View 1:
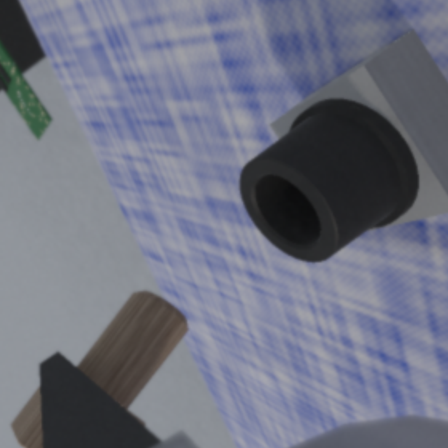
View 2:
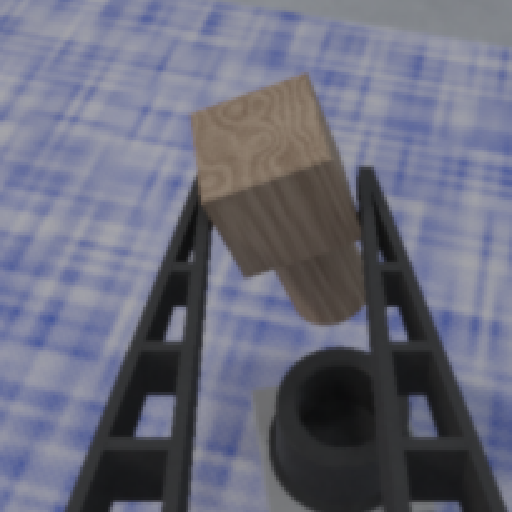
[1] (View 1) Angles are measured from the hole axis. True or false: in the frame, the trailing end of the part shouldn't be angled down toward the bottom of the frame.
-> True

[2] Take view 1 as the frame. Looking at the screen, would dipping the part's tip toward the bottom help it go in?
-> Yes

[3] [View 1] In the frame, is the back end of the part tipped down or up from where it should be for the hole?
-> down

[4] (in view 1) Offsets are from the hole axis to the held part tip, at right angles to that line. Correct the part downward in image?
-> No

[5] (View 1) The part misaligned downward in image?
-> Yes

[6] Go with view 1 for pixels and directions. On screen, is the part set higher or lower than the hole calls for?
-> lower

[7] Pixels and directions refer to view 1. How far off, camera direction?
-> 6 mm too far from the camera.

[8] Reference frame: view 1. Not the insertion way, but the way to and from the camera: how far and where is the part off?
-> 6 mm too far from the camera

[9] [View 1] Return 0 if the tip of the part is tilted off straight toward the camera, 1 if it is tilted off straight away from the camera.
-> 0
